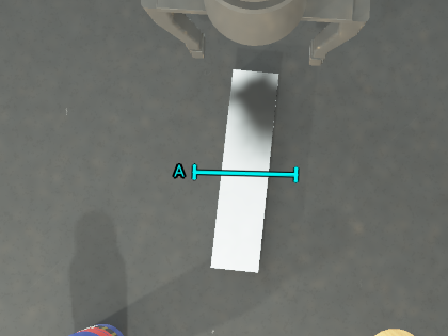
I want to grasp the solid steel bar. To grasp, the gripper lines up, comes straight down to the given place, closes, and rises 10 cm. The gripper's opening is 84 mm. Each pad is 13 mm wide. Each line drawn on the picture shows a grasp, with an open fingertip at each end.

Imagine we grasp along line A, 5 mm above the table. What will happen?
It's held firmly, and lifts cleanly.
